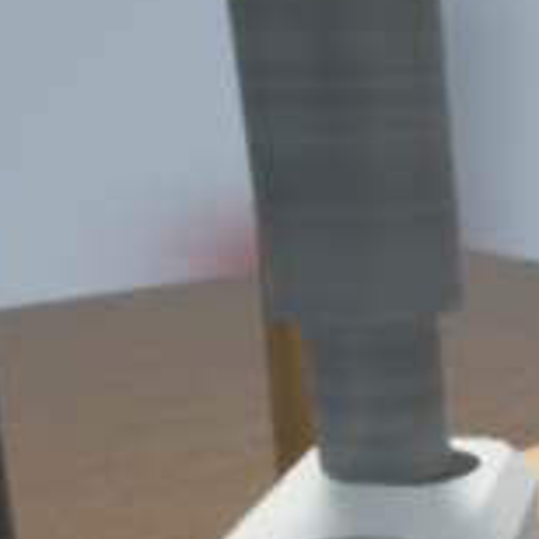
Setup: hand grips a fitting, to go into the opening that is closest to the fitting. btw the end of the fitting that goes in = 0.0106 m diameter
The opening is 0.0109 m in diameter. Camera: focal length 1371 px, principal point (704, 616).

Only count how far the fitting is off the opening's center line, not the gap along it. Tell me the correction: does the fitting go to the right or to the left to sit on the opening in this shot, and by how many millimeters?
To the right, 2 millimeters
